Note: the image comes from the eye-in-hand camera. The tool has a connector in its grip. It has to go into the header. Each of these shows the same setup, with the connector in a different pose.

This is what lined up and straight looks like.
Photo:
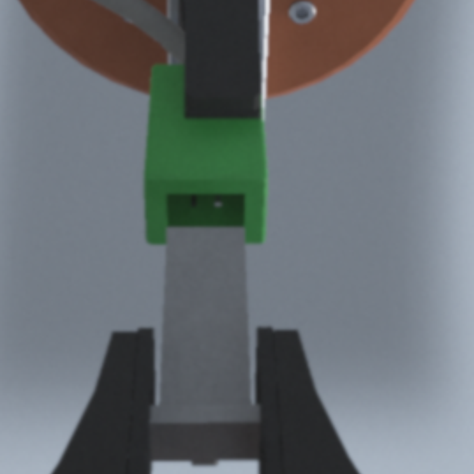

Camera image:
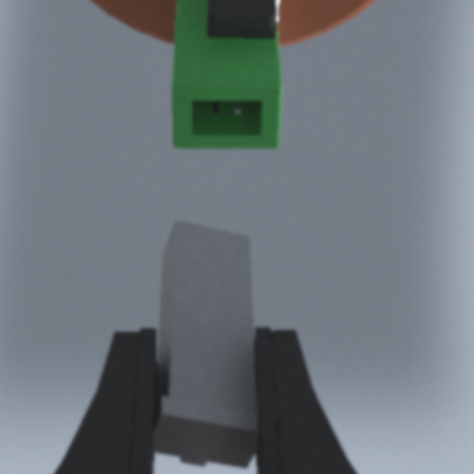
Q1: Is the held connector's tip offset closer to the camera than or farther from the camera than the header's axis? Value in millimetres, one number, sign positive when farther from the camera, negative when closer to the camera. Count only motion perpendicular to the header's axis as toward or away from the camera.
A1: 0
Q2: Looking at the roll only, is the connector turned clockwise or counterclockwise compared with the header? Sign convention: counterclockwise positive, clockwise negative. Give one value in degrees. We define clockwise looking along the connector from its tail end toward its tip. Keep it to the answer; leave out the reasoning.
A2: -17
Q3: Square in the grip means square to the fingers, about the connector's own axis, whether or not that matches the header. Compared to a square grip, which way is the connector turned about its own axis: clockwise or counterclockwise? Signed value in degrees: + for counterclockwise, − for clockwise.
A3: -17
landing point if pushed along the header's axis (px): x=207, y=118

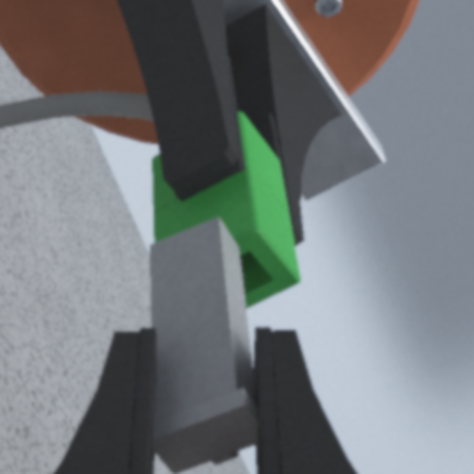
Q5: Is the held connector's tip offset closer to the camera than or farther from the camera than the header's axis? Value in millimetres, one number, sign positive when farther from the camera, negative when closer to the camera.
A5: -8
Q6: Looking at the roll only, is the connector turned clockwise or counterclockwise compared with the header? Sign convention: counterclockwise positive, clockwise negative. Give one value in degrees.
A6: -6
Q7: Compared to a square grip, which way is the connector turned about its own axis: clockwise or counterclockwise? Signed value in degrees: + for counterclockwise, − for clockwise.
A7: +26
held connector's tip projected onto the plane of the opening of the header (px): x=193, y=239

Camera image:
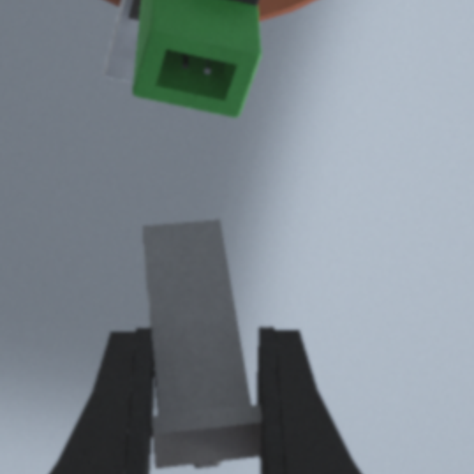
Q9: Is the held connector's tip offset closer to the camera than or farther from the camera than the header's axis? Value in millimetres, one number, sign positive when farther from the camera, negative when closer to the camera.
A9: +7
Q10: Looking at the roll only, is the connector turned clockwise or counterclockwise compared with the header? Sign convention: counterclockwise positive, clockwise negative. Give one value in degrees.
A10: +15
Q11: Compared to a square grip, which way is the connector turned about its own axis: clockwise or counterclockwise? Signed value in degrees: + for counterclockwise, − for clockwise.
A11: 0
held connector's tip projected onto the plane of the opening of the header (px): x=184, y=120

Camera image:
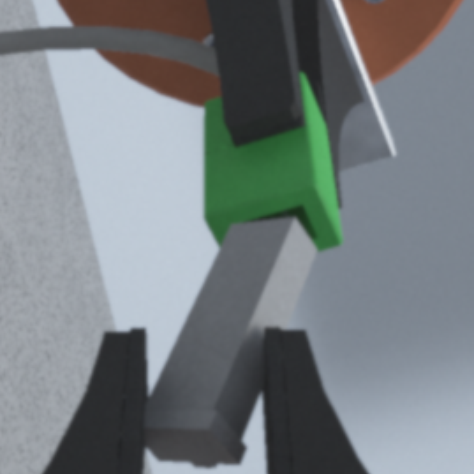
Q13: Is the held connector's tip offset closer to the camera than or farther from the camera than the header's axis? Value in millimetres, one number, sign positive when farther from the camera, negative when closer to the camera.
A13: -6
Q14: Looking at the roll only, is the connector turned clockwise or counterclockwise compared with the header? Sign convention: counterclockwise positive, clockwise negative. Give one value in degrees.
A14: +10
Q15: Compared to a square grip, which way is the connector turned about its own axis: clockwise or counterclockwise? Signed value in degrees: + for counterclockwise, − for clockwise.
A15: +33
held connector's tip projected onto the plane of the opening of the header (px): x=271, y=194

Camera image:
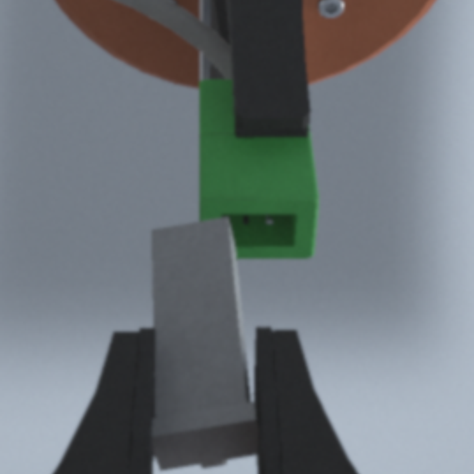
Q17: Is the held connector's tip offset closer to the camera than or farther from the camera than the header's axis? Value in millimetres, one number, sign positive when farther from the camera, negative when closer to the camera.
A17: -7
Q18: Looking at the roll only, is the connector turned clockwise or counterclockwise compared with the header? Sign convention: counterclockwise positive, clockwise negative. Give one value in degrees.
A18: +10
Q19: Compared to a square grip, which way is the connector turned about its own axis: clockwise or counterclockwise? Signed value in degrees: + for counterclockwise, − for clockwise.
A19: +10
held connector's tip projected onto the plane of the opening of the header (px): x=193, y=193

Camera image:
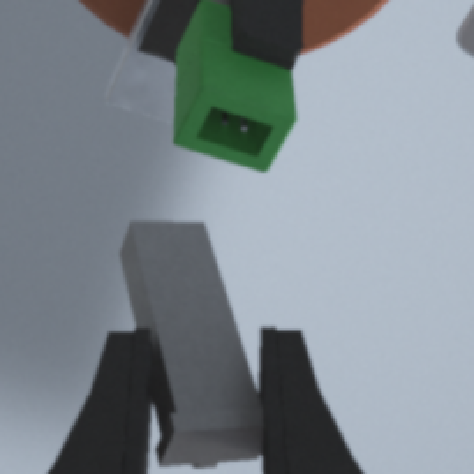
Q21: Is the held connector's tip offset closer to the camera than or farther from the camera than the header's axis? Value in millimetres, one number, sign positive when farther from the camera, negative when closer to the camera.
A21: -6
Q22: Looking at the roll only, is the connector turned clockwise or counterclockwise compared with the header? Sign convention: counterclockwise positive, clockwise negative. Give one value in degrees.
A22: +6
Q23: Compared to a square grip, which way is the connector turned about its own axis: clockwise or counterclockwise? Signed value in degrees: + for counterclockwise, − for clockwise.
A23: -16
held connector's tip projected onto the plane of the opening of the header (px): x=168, y=95

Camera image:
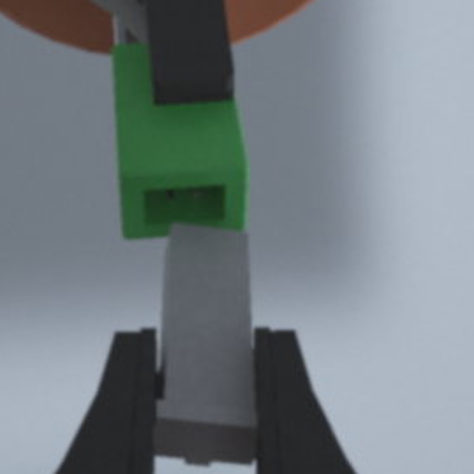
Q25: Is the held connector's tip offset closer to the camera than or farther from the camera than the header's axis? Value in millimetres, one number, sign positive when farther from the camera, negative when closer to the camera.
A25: +5
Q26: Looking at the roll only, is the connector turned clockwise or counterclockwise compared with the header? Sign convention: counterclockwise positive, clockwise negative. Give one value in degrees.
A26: -10
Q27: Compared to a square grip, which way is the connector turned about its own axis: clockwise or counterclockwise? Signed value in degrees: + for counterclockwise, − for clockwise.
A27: -10
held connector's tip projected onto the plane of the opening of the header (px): x=204, y=229
